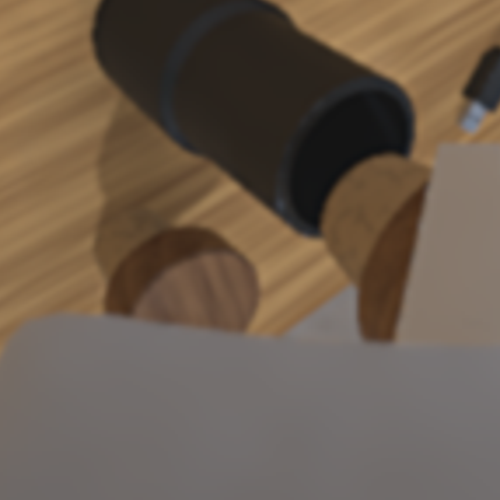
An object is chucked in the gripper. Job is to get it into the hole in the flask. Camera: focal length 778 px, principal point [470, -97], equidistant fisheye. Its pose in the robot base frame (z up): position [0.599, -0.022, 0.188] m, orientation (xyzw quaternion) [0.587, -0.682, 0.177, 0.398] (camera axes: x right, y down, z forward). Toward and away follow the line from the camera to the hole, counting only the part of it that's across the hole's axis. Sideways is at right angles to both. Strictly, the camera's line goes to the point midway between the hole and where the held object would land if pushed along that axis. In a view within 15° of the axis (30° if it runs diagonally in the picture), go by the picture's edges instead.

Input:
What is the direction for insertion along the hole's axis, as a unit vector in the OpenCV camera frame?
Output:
[-0.75, -0.23, 0.62]
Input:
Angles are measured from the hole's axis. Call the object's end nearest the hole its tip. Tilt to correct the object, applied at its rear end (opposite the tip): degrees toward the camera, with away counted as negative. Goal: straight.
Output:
-11°
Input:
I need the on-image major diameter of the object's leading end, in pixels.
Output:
124
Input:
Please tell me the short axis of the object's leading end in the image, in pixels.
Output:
90
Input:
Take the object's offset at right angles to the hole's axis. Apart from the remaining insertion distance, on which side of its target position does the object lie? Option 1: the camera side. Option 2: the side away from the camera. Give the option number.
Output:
2
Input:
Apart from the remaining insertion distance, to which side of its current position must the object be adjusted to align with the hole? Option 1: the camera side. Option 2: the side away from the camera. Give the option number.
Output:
1
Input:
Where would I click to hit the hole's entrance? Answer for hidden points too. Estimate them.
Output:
[352, 161]
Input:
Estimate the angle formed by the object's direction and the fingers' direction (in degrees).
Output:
43
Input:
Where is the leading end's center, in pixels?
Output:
[376, 213]
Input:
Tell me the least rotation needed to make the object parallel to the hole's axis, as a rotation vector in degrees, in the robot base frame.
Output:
[7, -9, 0]
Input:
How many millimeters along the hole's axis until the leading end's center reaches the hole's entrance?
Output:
8.3 mm
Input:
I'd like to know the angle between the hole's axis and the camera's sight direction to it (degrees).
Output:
52
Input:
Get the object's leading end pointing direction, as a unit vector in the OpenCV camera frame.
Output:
[-0.66, -0.11, 0.74]
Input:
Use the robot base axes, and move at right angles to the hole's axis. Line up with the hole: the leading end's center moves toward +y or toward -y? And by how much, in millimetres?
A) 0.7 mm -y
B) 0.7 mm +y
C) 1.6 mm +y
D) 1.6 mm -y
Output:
D
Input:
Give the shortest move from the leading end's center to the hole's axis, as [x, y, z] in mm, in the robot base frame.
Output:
[8.8, -1.6, 0.0]
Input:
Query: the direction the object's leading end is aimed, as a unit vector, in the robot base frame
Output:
[-0.15, -0.12, -0.98]
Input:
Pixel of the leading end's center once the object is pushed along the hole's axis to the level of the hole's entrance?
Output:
[350, 195]
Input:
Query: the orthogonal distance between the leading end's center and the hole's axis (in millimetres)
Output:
8.9
